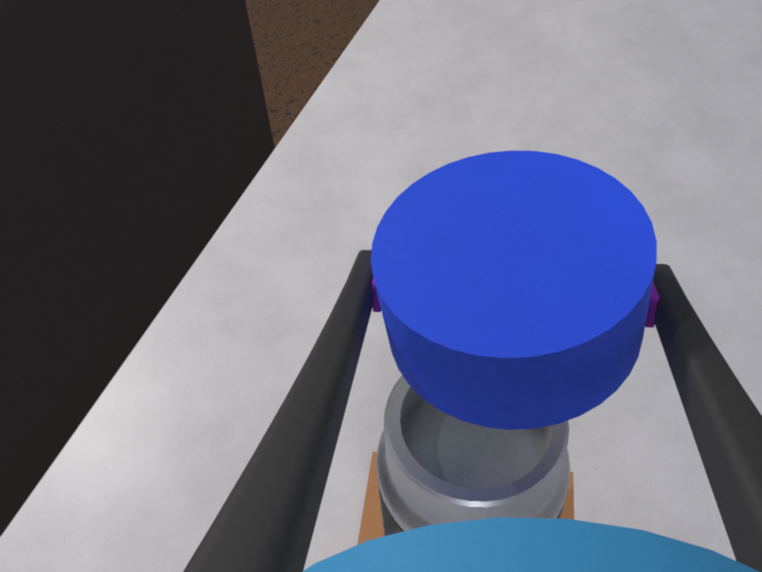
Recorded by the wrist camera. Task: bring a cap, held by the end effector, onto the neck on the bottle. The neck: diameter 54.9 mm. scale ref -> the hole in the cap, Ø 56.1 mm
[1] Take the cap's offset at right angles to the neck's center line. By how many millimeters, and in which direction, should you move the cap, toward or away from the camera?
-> 3.3 mm away from the camera

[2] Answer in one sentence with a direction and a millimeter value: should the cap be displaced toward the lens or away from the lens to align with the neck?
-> It should be displaced 3.3 mm away from the lens.

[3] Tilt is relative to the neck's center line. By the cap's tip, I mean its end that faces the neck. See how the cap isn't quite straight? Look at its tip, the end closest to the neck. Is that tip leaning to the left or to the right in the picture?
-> Right

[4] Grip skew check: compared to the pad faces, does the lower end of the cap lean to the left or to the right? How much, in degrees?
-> 6° right
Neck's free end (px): [475, 418]
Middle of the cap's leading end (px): [512, 320]
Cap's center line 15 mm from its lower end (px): [510, 280]
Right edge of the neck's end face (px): [565, 429]
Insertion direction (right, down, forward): [0.06, 0.63, 0.77]
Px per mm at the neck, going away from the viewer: 2.9

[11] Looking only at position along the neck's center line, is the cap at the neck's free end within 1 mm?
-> No
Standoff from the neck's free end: 0.0533 m
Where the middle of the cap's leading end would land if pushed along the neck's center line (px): [498, 430]
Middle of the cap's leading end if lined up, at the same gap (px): [484, 307]
